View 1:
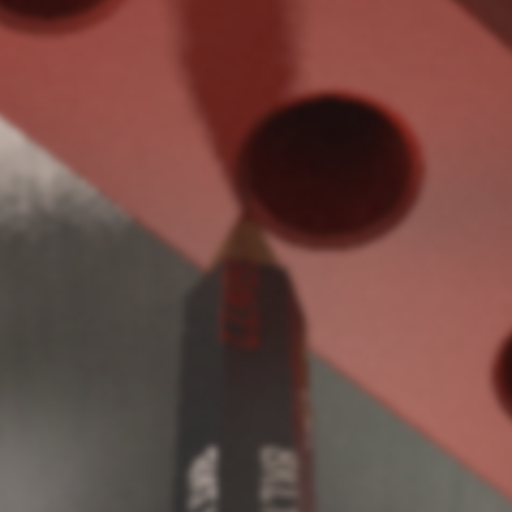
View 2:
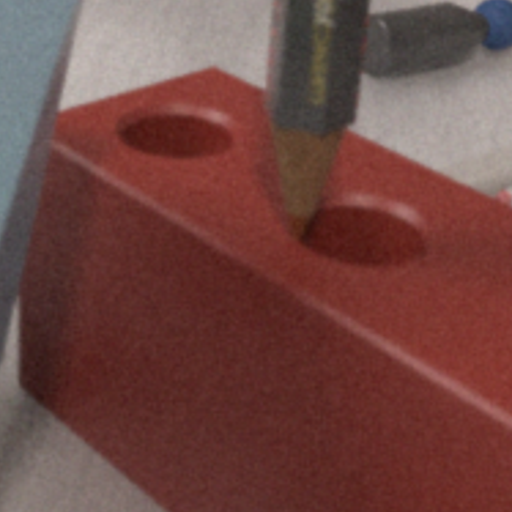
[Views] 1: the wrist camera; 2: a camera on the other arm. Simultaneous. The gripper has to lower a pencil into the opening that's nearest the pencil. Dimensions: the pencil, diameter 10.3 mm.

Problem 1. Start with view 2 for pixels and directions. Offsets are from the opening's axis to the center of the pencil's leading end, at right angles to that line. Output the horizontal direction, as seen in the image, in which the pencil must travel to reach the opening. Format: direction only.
right
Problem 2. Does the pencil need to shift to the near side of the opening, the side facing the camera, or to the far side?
far
